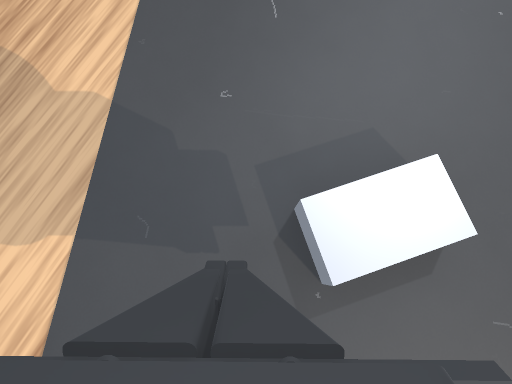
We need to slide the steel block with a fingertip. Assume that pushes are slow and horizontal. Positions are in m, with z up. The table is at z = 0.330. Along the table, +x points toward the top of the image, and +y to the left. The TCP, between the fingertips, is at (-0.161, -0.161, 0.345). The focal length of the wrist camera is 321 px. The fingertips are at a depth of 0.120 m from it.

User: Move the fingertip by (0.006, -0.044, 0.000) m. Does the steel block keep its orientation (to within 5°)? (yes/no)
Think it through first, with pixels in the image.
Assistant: The push goes from (226, 272) to (343, 255).
In the image, it goes mostly right.
The center of mass is at (378, 220). Projected to the push's height, it's at (383, 218).
The push's line passes below the center of mass.
Pushing right, below the center of mass, turns it counterclockwise.
Answer: no
